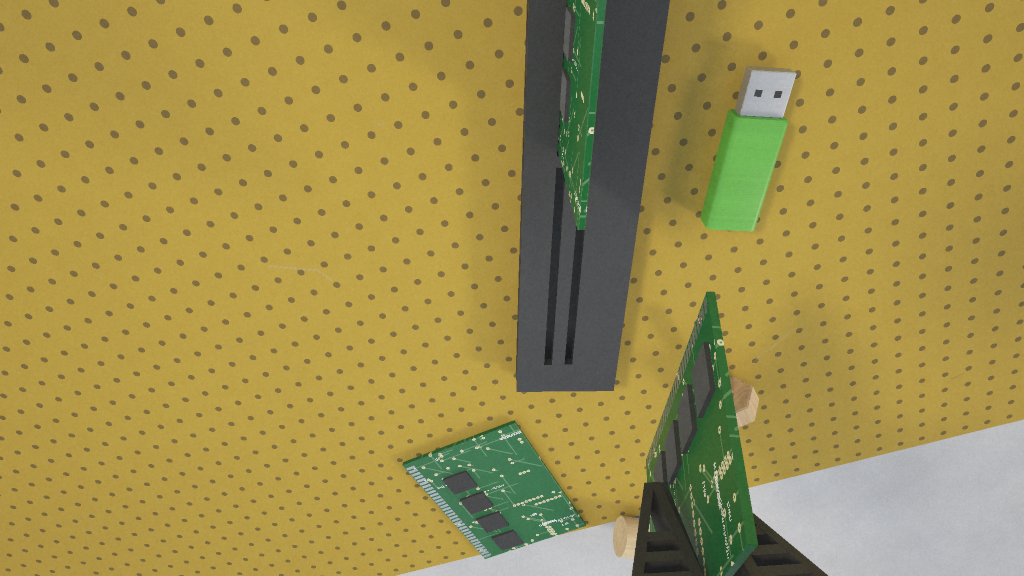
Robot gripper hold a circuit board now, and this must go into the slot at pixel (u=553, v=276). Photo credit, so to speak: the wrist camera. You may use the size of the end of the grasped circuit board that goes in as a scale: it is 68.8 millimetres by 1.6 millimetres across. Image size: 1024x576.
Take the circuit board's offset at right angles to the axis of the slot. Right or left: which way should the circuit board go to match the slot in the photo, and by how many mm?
Left, 22.8 mm

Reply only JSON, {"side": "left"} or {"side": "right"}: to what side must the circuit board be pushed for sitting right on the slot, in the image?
{"side": "left"}

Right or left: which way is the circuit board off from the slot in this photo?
It's off to the right.

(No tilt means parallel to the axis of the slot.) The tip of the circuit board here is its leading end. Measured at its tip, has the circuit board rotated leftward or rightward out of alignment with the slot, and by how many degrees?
Rightward, 10°

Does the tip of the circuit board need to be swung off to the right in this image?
No.

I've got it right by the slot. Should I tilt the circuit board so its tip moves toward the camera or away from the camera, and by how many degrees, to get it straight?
Tip away from the camera, 12°
